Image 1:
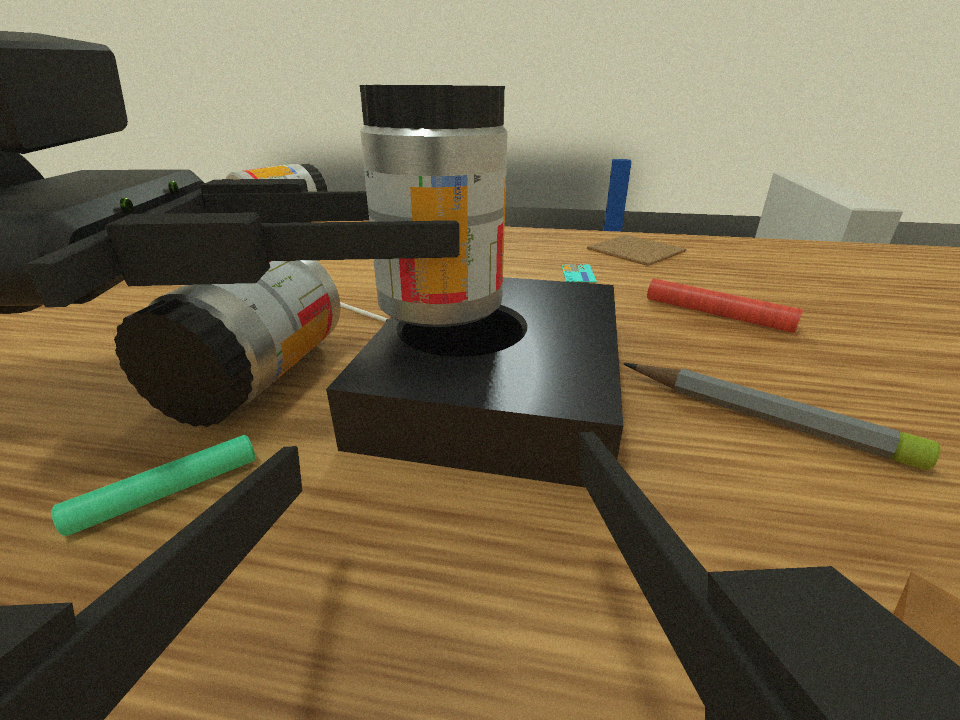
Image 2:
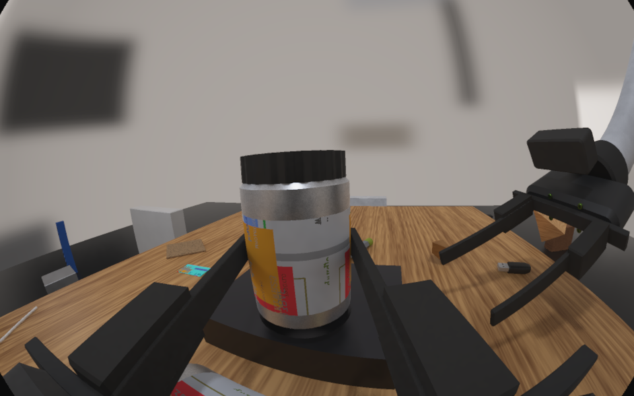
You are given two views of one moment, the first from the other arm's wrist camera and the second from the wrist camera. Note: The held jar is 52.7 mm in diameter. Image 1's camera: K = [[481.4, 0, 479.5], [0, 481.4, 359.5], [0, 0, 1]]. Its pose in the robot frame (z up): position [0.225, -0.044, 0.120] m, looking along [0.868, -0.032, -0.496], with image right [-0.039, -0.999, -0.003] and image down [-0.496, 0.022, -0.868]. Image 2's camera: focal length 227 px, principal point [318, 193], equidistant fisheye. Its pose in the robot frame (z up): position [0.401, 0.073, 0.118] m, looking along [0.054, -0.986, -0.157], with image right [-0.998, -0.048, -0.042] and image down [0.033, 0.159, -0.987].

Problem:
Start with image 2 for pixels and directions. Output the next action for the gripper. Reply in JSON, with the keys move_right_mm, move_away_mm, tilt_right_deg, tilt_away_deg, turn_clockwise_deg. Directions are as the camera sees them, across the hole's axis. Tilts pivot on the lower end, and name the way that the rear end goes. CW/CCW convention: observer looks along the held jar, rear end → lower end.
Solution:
{"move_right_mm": 0.5, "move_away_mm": 9.1, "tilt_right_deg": 0, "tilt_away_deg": -1, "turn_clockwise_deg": 0}
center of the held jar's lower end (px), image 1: [440, 302]
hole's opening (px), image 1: [462, 324]
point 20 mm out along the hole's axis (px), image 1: [461, 282]
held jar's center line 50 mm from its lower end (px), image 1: [436, 179]
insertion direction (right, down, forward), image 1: [0.00, 0.87, 0.50]
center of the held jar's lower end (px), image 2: [303, 301]
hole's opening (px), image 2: [305, 306]
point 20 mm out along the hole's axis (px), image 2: [302, 280]
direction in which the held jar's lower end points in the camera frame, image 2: [0.05, 0.99, 0.15]
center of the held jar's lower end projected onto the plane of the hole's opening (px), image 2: [305, 315]
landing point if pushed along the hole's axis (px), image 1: [441, 326]
